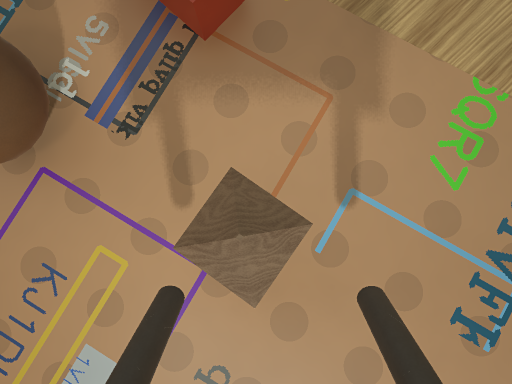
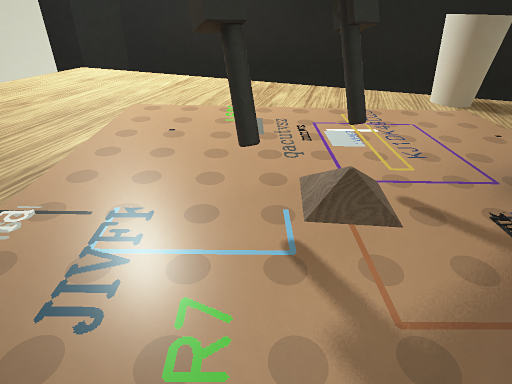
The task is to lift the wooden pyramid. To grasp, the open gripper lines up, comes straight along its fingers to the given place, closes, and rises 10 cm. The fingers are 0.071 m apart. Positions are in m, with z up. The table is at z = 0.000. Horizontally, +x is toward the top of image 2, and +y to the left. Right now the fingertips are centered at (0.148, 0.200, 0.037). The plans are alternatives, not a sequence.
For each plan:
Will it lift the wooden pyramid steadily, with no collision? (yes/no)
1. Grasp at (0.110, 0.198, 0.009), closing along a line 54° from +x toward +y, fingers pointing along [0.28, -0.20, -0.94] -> no
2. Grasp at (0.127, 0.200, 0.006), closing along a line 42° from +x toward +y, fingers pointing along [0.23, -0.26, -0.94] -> no
